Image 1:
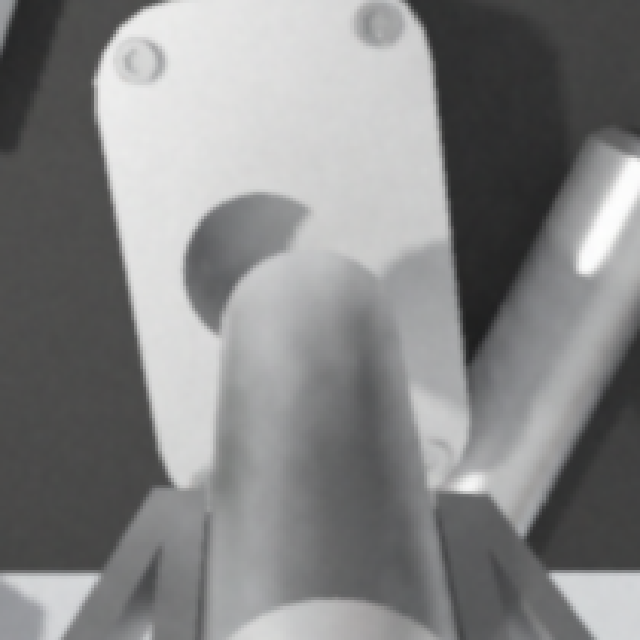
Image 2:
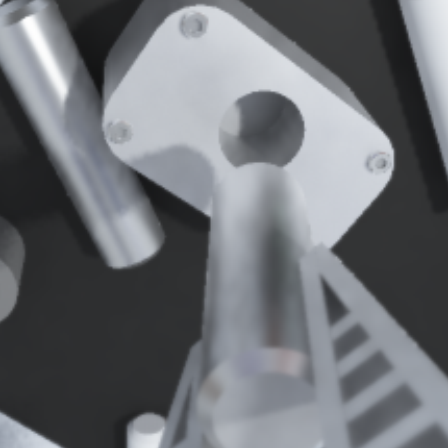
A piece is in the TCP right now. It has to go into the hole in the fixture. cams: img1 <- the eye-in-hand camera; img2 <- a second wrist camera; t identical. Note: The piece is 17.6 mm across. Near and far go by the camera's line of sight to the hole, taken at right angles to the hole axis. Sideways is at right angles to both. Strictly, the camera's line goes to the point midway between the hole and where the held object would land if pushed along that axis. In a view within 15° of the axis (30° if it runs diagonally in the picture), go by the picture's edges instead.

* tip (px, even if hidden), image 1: [309, 325]
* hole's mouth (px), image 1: [261, 272]
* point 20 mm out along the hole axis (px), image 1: [250, 314]
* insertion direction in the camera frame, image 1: [0.06, -0.36, 0.93]
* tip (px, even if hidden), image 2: [258, 203]
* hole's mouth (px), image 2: [261, 133]
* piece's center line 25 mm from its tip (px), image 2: [261, 260]
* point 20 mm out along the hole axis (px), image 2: [277, 170]
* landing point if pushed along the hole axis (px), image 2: [241, 154]
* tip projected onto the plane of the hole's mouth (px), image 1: [315, 272]
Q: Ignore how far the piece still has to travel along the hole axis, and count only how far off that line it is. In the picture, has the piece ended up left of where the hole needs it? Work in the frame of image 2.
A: Yes
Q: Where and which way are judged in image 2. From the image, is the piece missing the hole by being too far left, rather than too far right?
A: Yes
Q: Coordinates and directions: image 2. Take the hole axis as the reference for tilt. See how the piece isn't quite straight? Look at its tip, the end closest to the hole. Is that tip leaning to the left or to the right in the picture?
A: Right
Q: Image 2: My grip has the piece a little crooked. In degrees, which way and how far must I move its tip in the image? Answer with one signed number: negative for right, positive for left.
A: 5.8°
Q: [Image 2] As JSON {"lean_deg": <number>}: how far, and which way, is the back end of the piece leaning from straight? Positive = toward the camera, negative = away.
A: {"lean_deg": 5.9}
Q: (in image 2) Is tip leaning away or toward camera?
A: away
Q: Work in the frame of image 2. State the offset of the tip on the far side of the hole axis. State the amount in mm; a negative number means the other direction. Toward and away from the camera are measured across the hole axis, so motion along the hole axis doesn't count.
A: 3
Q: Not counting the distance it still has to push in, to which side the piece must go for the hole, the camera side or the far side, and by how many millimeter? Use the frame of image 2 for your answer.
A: To the camera side, 3 mm.
